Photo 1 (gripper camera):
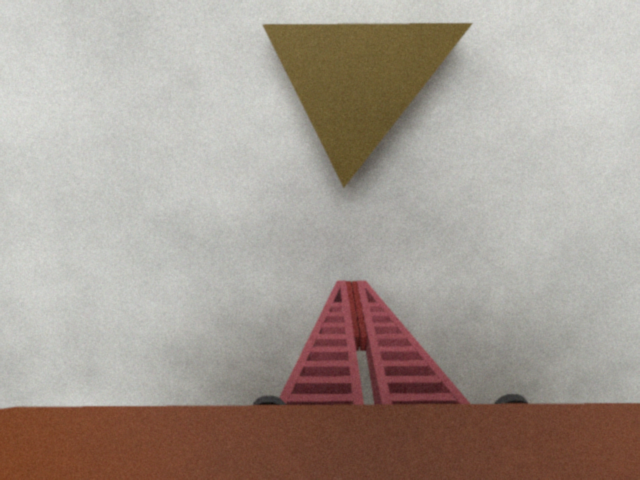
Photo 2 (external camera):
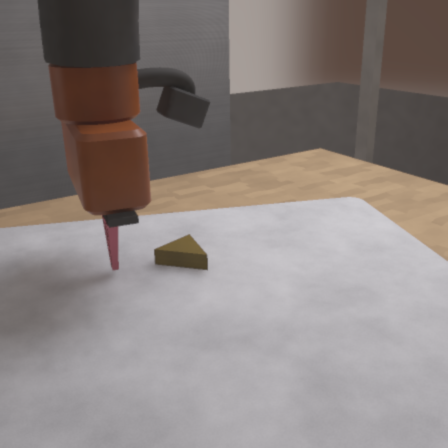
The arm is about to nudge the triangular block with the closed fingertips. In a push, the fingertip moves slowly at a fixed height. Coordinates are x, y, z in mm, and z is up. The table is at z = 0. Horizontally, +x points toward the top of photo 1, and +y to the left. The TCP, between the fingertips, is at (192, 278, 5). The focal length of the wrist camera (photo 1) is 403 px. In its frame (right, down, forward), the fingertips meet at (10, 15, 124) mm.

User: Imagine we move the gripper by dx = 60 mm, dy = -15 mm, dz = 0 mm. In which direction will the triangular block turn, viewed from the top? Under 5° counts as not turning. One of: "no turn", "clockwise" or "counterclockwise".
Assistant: counterclockwise

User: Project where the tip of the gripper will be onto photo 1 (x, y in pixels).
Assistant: (416, 78)

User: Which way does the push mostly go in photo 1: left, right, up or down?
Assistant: up
